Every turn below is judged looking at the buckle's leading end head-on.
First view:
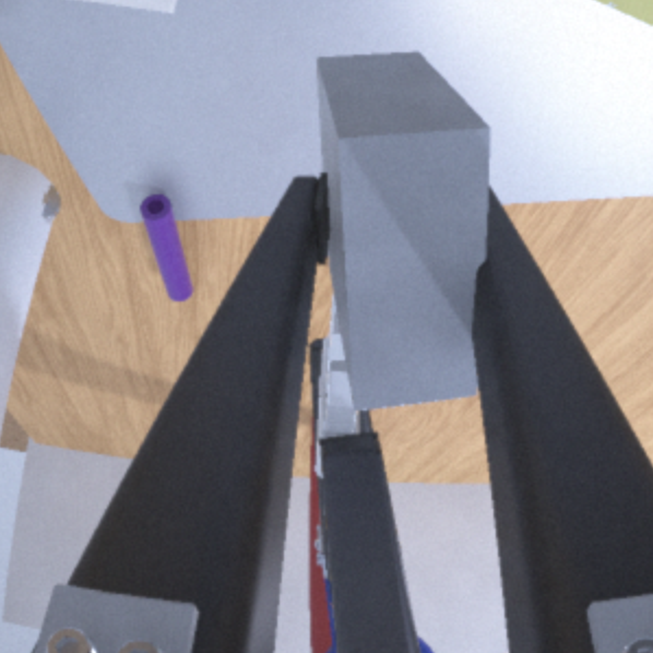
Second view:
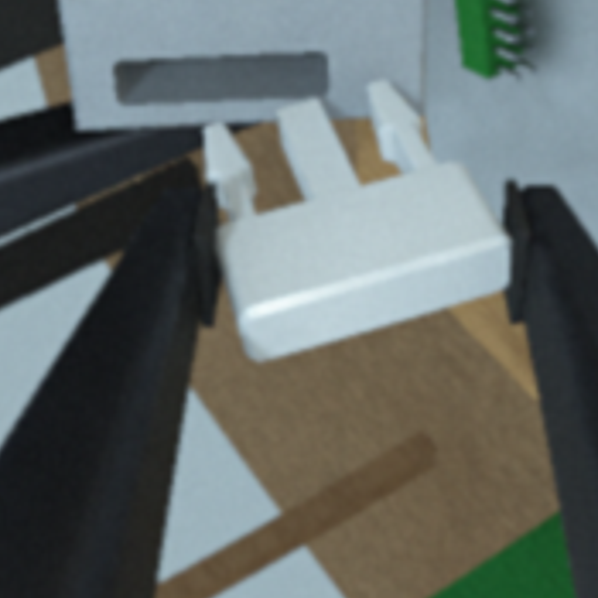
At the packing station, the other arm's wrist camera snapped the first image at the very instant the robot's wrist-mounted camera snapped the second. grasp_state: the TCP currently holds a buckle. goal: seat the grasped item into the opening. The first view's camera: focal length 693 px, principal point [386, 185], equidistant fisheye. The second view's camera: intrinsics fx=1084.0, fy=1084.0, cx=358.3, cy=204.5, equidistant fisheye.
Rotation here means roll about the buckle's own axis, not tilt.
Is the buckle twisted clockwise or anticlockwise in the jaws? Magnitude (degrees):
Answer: Clockwise, 6 degrees

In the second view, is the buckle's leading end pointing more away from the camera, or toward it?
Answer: Away

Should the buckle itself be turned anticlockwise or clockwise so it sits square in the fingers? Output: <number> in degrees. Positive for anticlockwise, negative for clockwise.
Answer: 6
